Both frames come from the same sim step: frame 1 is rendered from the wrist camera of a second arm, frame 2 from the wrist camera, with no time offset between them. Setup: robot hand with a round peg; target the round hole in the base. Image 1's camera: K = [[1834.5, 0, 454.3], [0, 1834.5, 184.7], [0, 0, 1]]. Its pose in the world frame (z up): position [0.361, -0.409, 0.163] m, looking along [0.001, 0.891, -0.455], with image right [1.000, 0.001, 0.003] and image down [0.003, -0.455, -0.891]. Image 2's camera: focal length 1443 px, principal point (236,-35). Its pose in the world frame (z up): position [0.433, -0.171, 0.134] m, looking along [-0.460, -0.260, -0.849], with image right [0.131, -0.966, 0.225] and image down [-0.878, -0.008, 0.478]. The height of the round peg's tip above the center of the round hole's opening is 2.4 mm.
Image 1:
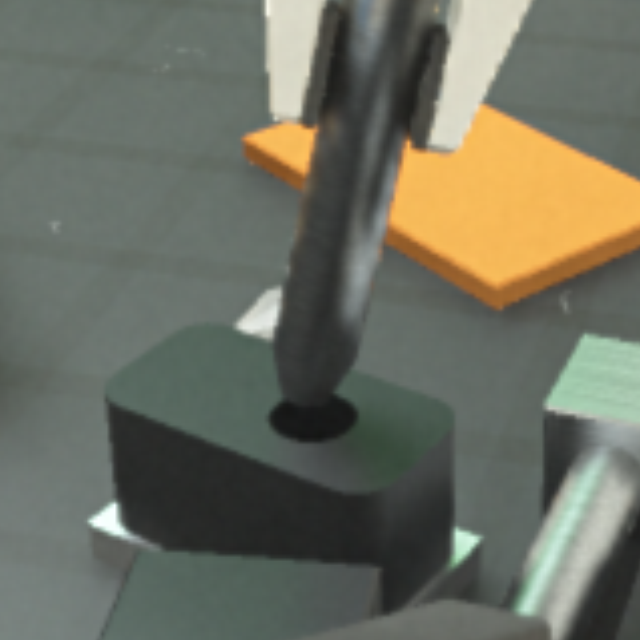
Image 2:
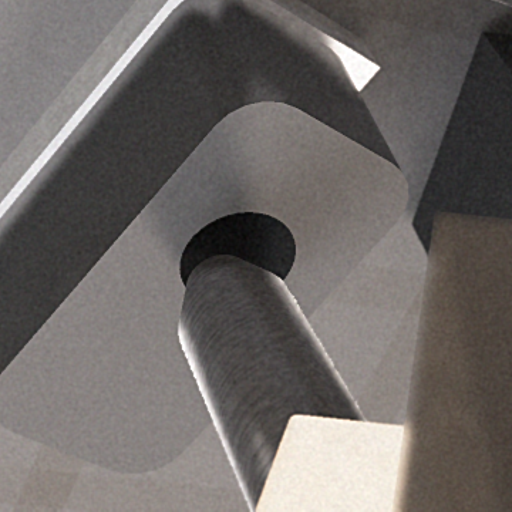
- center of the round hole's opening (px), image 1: (313,416)
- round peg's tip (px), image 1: (305,391)
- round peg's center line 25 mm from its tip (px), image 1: (340,229)
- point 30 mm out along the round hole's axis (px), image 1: (305,214)
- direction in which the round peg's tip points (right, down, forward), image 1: [-0.22, 0.87, 0.45]
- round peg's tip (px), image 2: (219,286)
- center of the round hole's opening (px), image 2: (238,259)
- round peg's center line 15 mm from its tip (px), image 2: (261,369)
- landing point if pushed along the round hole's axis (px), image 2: (214,269)
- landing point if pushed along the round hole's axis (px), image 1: (305,407)

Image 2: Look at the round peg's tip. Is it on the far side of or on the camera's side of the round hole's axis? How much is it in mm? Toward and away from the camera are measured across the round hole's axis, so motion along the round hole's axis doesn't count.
0 mm

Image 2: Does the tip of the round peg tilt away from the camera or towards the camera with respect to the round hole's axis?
away

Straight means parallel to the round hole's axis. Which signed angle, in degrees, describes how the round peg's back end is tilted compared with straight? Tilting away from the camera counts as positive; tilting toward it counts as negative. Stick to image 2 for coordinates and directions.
-11°

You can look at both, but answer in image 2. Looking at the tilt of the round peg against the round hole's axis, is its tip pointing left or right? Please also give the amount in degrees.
5 deg left

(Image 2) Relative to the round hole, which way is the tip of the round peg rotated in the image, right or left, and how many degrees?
Left, 5 degrees

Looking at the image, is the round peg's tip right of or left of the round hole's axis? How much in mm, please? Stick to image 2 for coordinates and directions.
3 mm left

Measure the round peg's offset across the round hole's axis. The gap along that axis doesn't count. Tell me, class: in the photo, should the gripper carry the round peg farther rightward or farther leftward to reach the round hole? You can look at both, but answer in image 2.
It should carry it farther rightward.

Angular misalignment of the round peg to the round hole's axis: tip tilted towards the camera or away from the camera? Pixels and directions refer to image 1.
away

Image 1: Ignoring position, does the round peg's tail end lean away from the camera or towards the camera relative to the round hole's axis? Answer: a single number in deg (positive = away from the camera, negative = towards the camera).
-2
